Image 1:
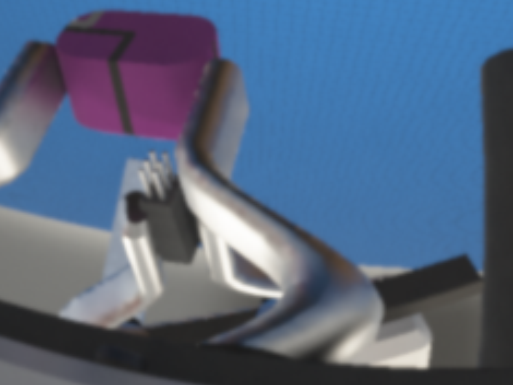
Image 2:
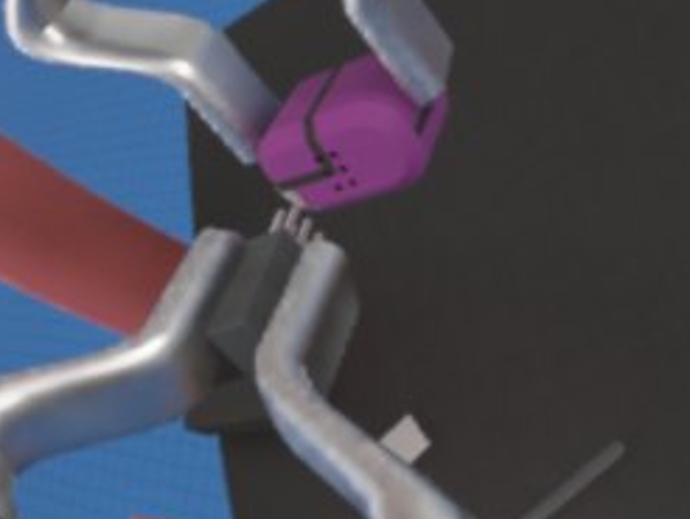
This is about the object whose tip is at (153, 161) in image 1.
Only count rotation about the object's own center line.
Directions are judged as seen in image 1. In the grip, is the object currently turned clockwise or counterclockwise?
clockwise
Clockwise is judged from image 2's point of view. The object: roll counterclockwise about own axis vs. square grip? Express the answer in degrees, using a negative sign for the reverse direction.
26
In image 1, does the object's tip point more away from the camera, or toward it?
toward
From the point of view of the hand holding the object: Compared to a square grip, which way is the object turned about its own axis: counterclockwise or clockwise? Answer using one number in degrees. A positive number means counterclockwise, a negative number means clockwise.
26
